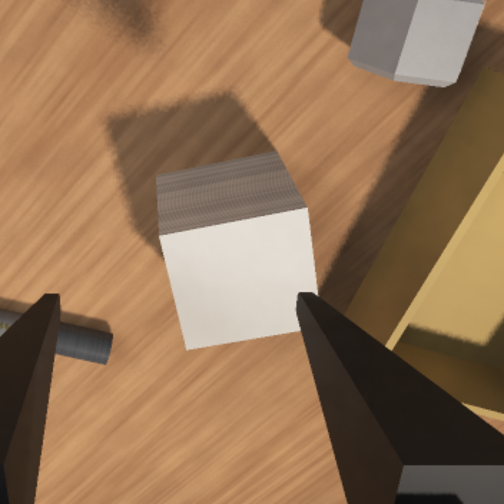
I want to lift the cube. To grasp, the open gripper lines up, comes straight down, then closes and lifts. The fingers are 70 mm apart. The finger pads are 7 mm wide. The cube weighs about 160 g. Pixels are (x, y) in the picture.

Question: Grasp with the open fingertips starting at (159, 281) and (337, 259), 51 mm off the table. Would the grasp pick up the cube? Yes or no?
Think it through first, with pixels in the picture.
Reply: Way in: clear.
The fingers overlap it by 5 mm from their tips.
Width at the pads: 55 mm
Once gripped, the pads press on it head-on.
Weight: about 160 g
Center of mass: (233, 246), 3 mm horizontally from the middle of where it's gripped
The pads can hold that.
Answer: Yes
